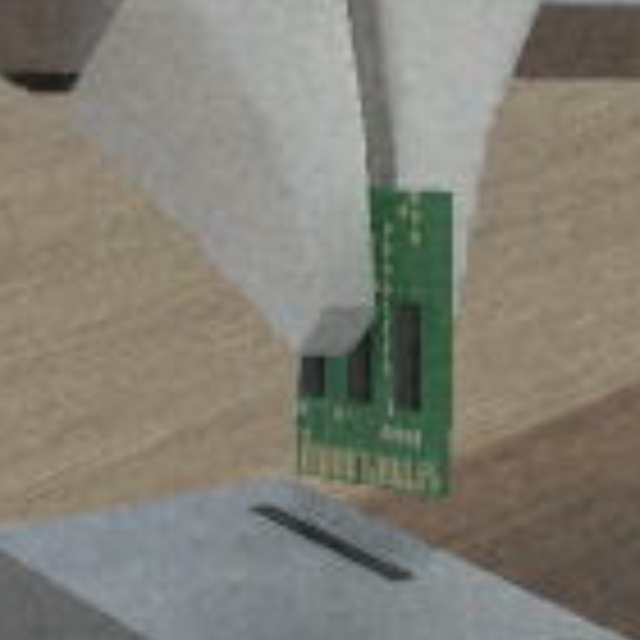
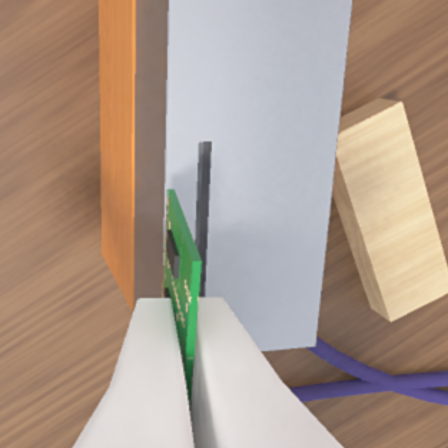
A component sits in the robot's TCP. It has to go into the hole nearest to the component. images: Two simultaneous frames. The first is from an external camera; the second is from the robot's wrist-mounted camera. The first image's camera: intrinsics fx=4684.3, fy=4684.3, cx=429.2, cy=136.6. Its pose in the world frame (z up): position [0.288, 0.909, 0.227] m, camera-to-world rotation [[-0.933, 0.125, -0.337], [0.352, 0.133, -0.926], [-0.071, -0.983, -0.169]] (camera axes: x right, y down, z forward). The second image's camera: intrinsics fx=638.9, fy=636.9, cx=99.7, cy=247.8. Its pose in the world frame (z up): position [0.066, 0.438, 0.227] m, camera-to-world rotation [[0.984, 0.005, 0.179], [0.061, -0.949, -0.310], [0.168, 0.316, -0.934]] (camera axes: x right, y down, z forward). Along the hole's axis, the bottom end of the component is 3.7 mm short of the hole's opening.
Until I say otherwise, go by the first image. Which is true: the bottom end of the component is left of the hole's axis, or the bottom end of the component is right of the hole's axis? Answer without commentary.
Right
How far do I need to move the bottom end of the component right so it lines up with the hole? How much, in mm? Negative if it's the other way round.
-5.5
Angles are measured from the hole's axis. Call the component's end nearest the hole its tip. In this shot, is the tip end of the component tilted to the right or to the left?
It's tilted to the left.
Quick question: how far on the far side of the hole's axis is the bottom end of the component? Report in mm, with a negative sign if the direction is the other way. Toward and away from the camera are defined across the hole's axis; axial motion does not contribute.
11.2
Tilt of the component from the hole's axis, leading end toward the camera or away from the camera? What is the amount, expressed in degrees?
Toward, 9.5°
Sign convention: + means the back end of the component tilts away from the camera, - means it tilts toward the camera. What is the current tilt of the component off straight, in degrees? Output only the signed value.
+9.5
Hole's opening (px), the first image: [329, 541]
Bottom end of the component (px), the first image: [371, 485]
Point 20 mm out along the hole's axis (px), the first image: [316, 377]
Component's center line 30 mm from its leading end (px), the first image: [373, 237]
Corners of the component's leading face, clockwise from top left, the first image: [298, 473], [309, 473], [449, 498], [437, 498]
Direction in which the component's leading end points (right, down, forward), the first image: [-0.01, 1.00, 0.00]
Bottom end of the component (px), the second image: [166, 272]
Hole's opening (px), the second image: [201, 232]
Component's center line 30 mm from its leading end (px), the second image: [185, 344]
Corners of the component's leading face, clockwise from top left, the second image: [166, 189], [174, 189], [165, 346], [159, 346]
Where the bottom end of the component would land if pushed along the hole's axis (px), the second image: [162, 267]
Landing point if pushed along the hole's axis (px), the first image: [373, 514]
